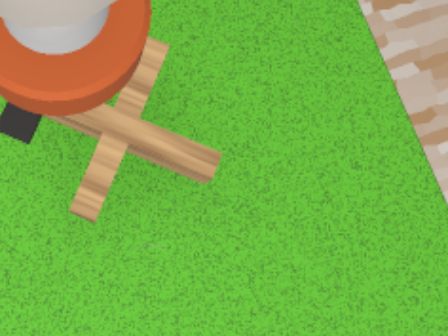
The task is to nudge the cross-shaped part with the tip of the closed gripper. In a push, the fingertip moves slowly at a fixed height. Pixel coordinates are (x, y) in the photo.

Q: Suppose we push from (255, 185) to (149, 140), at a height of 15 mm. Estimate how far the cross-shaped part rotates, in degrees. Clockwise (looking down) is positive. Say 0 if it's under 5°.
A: 0
